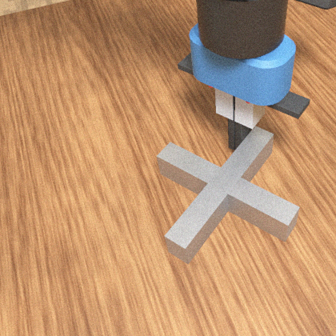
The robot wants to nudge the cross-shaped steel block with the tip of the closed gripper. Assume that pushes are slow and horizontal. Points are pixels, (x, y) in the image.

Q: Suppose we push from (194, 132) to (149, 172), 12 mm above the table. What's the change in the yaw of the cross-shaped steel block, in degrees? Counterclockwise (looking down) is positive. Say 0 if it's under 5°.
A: 26
